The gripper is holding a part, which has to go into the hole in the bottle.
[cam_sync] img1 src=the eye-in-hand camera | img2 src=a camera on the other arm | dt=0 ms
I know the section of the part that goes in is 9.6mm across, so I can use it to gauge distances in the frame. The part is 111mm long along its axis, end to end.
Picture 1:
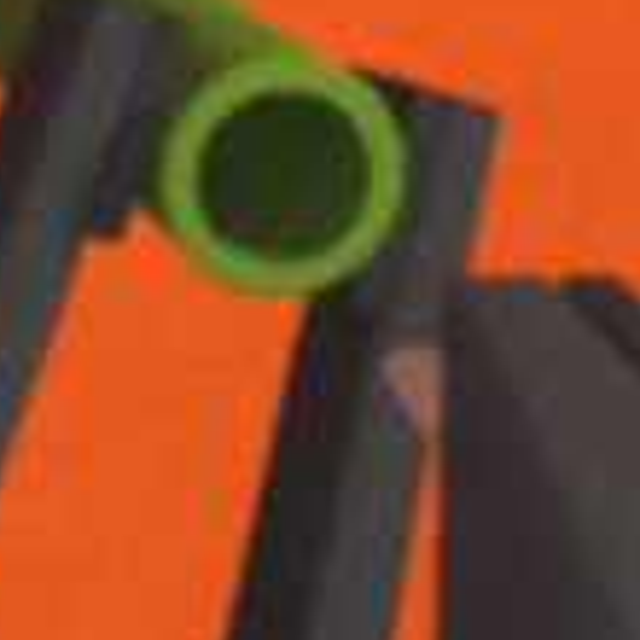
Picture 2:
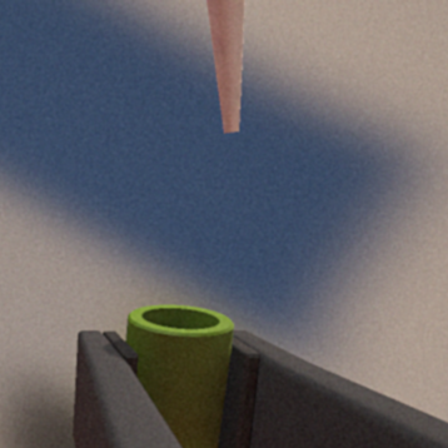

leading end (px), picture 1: [400, 368]
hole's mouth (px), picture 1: [283, 178]
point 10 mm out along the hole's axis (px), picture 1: [317, 206]
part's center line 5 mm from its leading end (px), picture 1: [414, 376]
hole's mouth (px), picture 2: [180, 318]
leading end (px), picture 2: [231, 132]
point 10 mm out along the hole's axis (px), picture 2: [186, 256]
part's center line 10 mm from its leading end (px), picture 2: [228, 57]
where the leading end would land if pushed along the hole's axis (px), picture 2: [207, 328]
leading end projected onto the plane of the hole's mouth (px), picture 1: [292, 267]
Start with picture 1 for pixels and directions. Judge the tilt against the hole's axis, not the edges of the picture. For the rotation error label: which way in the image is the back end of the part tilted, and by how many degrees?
Left, 5°
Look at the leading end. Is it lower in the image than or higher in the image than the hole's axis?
lower
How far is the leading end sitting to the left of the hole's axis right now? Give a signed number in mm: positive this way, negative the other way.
-0.9
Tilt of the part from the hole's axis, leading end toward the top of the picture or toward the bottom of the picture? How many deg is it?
9° down
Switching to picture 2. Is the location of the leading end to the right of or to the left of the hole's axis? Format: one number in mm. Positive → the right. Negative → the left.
4.2
